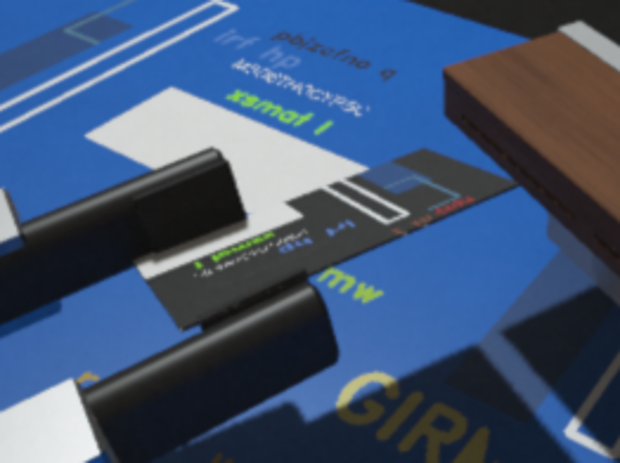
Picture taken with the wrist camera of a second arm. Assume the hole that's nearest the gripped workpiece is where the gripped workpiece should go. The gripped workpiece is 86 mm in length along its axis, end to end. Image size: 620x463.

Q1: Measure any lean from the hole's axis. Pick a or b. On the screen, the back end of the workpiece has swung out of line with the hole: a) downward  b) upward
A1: a

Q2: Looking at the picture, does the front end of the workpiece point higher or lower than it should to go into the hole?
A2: higher

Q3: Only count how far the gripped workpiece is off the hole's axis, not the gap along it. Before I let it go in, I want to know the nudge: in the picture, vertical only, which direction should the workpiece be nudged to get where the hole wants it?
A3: Down

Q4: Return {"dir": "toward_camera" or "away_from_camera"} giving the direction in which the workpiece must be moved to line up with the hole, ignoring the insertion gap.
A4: {"dir": "toward_camera"}

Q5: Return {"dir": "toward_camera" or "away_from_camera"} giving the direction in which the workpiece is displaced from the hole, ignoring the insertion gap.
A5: {"dir": "away_from_camera"}

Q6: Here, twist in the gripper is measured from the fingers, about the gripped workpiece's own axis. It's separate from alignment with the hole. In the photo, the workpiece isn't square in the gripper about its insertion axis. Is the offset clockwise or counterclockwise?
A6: Counterclockwise

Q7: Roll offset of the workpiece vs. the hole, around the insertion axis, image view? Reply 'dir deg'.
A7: ccw 21.2
